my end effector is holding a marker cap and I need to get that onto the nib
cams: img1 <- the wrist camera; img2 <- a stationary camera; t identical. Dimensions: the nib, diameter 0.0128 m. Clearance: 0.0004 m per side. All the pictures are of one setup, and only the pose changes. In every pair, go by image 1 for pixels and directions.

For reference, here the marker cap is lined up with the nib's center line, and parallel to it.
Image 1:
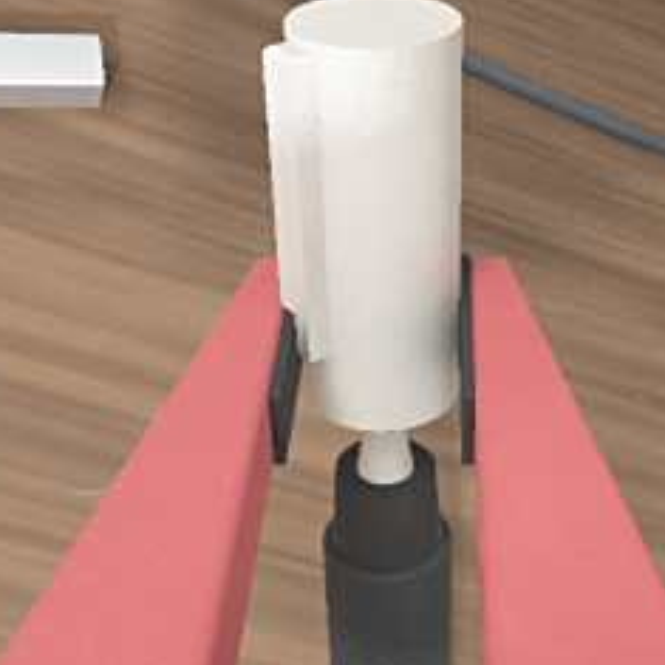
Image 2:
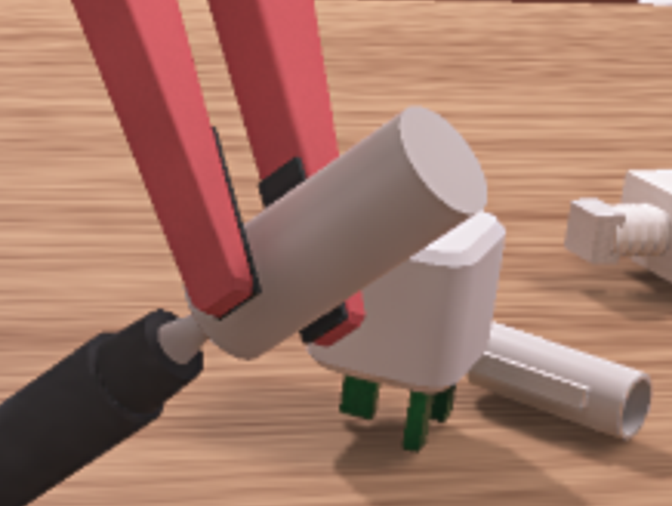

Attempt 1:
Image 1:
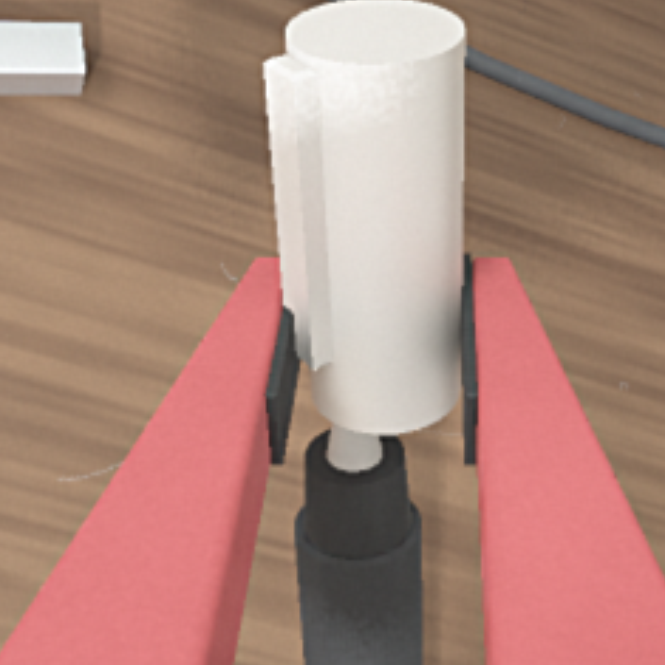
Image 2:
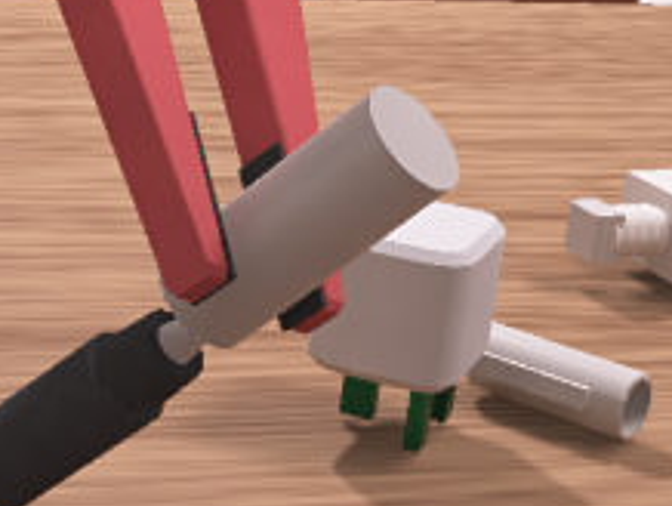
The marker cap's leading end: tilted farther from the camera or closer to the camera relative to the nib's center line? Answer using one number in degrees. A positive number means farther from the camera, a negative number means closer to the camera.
+2
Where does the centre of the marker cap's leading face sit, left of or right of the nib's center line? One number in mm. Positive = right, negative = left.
+3.7
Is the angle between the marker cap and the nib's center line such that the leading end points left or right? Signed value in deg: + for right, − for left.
0
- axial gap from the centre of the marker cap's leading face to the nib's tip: 3.2 mm

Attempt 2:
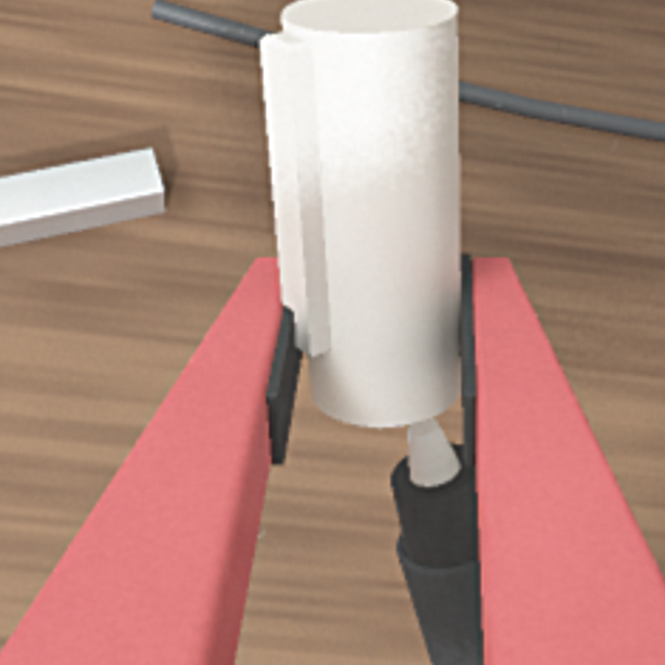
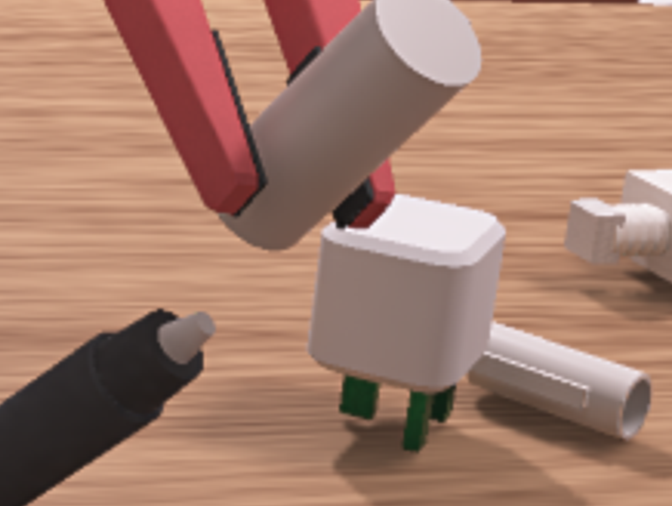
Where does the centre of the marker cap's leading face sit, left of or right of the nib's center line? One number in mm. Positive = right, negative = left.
-2.8
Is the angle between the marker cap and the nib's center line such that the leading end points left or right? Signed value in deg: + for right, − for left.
-12
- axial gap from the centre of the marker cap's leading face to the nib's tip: 13.6 mm

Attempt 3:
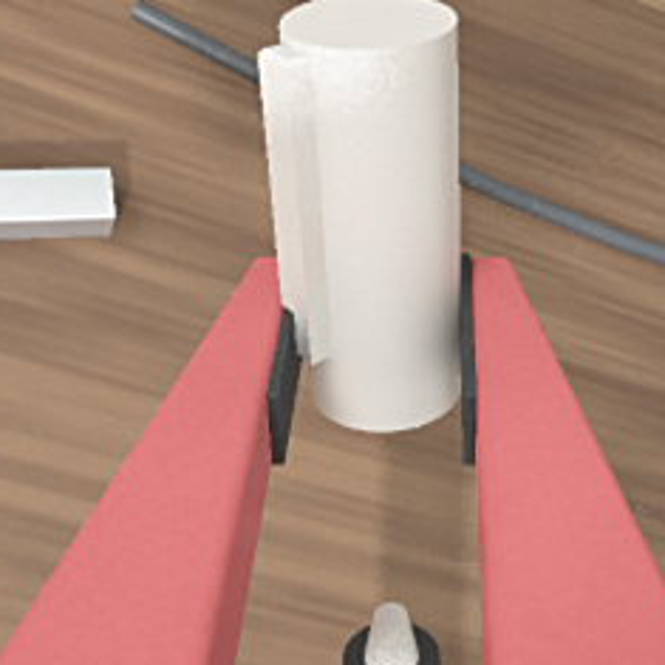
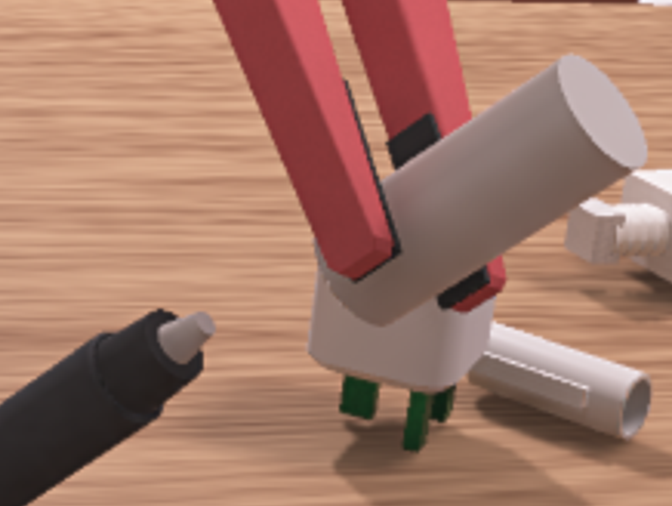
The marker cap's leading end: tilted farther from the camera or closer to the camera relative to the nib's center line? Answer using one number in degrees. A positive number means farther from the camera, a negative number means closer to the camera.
0
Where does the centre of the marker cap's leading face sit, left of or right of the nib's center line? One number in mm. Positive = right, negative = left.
+0.2
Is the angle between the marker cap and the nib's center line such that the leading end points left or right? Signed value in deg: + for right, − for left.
+1
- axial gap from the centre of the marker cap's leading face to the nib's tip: 26.7 mm

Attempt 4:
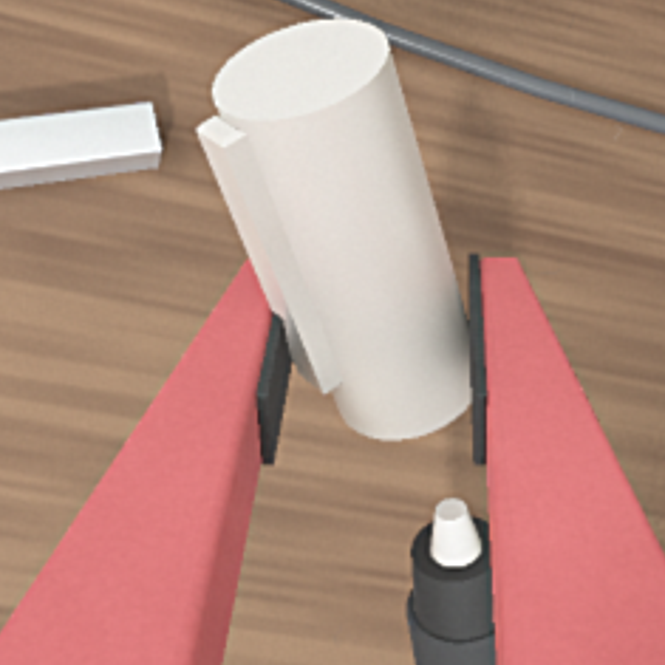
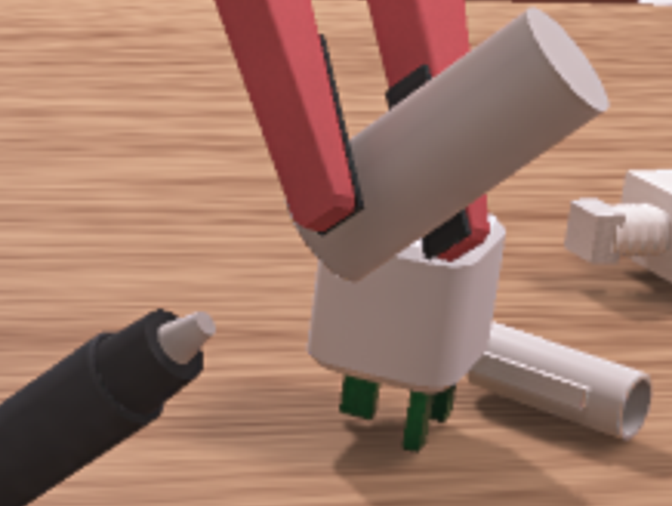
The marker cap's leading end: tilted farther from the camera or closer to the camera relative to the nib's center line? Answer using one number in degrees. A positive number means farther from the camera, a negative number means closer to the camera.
+5
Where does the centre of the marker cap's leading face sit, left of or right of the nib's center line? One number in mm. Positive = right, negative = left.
-2.7
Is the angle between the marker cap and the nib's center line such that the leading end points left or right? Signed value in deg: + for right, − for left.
+8
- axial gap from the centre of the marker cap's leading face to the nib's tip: 22.1 mm
